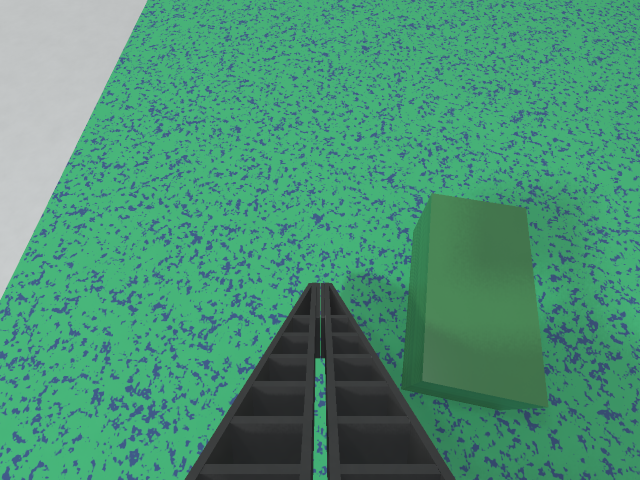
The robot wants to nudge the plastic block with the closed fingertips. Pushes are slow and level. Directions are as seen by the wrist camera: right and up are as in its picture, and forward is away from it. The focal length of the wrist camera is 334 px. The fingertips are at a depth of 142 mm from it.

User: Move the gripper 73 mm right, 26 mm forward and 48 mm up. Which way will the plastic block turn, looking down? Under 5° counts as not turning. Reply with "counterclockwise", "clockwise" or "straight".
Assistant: clockwise
